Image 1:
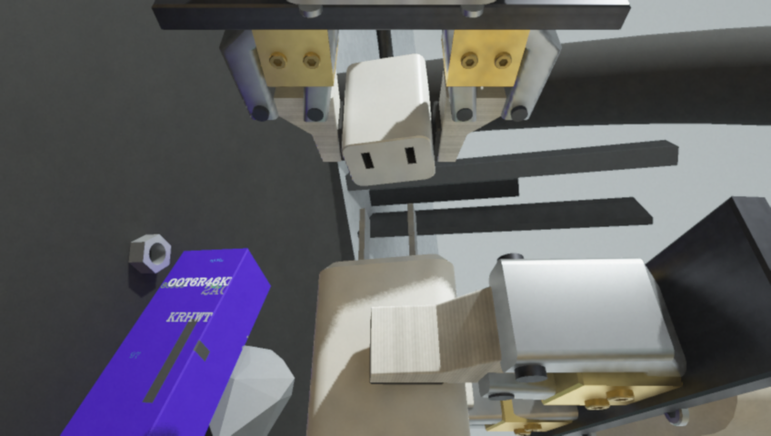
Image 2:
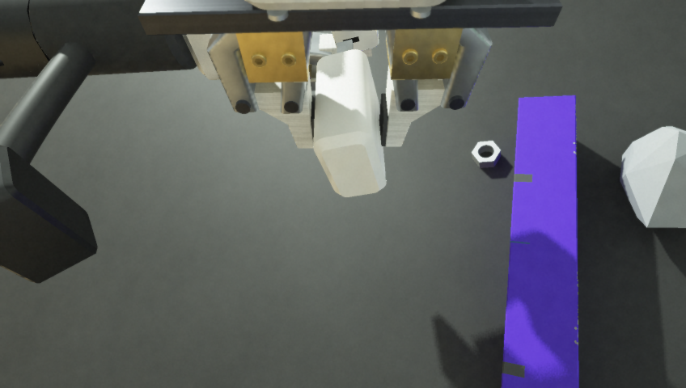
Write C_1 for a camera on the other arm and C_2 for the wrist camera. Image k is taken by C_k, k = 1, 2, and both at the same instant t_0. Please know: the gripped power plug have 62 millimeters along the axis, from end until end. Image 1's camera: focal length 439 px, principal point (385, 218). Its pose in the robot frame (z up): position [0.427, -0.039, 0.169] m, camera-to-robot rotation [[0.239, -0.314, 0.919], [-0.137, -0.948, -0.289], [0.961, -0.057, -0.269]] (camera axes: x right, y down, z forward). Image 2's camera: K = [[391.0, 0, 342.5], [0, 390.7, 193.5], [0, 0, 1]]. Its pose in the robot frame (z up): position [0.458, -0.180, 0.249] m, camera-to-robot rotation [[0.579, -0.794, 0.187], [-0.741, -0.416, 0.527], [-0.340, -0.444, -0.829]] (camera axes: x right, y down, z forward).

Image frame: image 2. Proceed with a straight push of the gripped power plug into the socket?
Yes. It's lined up and straight, so push it straight in.
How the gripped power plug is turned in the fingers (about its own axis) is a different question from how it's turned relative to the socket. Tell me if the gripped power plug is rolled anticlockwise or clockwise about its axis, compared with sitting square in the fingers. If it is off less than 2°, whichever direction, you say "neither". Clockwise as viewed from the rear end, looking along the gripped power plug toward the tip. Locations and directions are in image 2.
Anticlockwise
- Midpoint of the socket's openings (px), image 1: (389, 158)
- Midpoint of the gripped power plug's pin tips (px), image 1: (388, 211)
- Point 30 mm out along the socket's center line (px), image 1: (390, 249)
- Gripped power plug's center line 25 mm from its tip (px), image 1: (389, 299)
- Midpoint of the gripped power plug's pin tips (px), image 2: (348, 55)
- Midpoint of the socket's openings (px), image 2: (347, 28)
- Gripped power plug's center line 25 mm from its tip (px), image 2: (349, 95)
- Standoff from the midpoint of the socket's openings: 18.4 mm
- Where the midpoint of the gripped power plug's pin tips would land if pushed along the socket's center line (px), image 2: (348, 29)
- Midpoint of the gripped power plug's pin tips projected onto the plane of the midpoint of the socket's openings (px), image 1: (387, 158)
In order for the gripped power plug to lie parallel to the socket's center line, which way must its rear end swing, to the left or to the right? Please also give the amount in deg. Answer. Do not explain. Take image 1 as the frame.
0.0°
